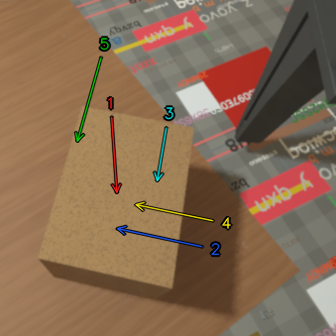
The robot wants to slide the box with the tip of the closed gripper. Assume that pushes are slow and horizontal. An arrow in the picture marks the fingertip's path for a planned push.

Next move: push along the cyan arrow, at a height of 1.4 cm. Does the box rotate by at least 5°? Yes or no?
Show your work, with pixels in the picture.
The push goes from [166, 127] to [157, 180].
In the picture, it goes mostly down.
The center of mass is at [119, 206]. Projected to the push's height, it's at [118, 215].
The push's line passes right of the center of mass.
Pushing down, right of the center of mass, turns it clockwise.
Answer: Yes
